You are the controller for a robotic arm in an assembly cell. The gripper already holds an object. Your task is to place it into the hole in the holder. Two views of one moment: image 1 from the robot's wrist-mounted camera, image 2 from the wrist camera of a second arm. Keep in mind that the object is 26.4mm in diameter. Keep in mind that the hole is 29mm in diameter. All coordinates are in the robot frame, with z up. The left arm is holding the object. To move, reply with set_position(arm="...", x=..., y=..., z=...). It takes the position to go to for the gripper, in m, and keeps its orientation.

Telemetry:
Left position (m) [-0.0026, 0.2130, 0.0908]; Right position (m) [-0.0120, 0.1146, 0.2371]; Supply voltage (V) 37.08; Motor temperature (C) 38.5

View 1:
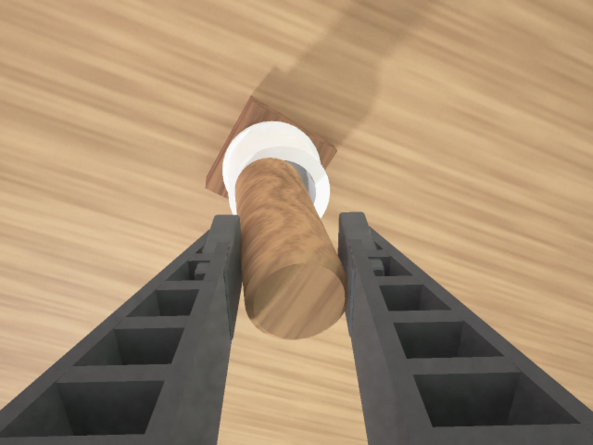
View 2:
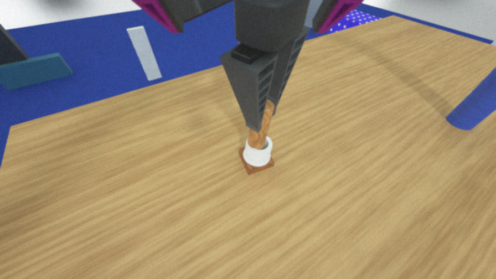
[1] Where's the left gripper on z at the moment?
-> 0.0908 m

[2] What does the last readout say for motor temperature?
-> 38.5 C

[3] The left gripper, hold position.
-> set_position(arm="left", x=-0.0026, y=0.2130, z=0.0908)
